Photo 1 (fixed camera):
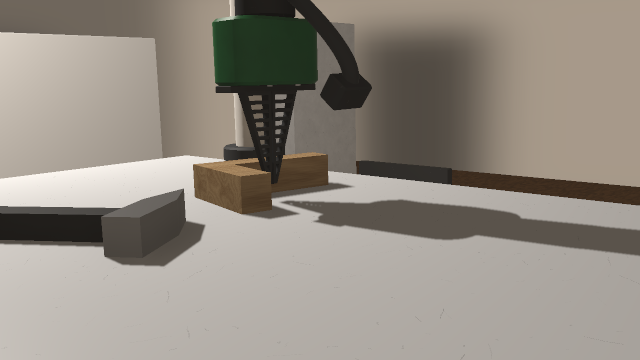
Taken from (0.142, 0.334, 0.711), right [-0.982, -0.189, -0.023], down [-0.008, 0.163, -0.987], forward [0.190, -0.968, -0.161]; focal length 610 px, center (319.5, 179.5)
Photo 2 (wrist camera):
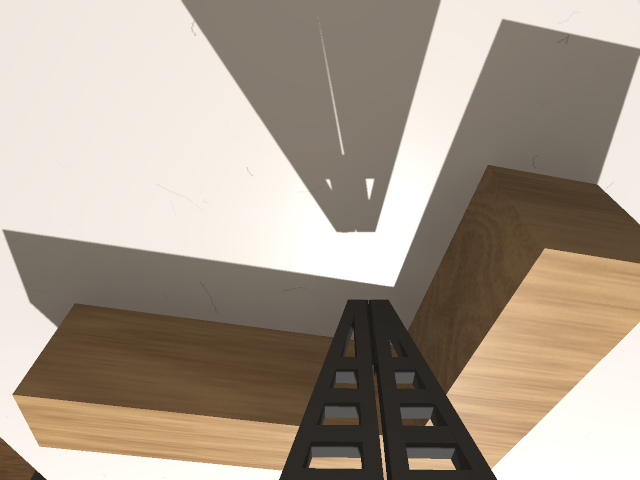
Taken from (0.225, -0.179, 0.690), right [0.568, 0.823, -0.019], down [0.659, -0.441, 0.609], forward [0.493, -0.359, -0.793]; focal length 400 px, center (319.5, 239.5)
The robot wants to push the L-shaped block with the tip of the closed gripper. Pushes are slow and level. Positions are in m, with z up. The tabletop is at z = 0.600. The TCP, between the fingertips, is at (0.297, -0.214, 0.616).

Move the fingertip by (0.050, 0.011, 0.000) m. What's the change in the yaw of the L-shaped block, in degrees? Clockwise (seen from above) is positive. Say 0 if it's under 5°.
22

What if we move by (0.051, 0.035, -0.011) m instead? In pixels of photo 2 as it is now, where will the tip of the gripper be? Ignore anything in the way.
(541, 332)
